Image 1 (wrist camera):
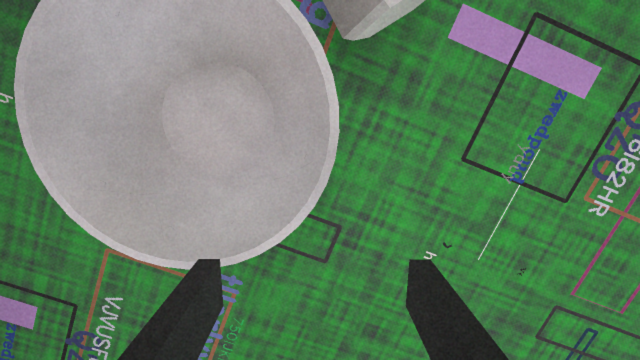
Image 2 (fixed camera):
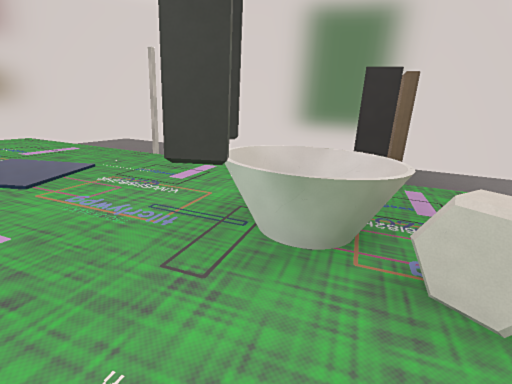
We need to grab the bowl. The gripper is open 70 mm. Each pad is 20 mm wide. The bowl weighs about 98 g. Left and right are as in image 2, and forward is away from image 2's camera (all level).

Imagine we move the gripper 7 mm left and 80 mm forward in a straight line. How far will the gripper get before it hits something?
All the way
